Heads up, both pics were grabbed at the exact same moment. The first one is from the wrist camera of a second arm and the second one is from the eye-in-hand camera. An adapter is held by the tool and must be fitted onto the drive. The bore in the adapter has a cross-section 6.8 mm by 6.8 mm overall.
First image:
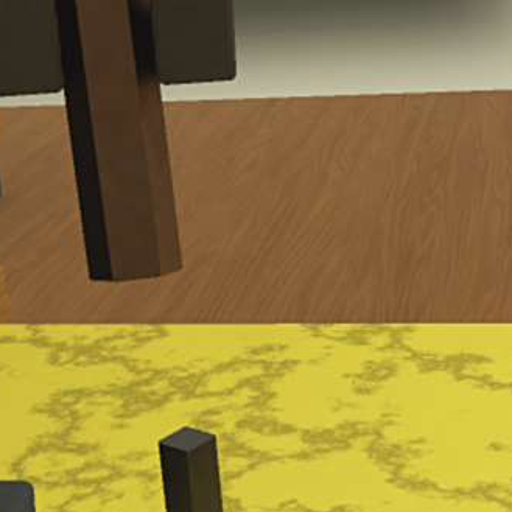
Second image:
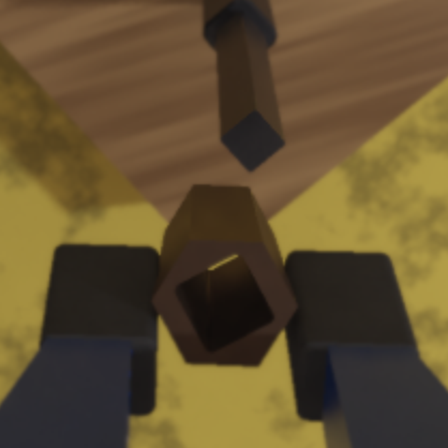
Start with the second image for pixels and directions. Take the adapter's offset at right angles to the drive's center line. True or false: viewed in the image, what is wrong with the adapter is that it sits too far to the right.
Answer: False
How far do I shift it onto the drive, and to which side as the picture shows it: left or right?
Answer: 5 mm to the right
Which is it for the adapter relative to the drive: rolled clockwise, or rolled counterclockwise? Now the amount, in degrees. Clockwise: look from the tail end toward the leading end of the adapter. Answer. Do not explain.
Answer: clockwise, 13°
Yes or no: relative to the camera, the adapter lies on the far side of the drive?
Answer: Yes
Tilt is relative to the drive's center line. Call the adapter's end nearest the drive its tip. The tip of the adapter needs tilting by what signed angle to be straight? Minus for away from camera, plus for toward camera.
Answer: +12°
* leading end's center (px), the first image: (136, 275)
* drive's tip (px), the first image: (186, 438)
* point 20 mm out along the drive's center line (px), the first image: (173, 309)
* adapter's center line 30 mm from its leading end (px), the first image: (107, 50)
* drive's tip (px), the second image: (252, 141)
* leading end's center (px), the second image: (219, 232)
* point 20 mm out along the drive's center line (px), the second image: (258, 191)
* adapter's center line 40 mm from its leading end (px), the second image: (224, 300)
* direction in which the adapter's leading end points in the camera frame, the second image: [0.05, -0.07, 1.00]
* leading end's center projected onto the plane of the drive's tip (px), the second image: (216, 161)
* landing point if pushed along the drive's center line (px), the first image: (156, 451)
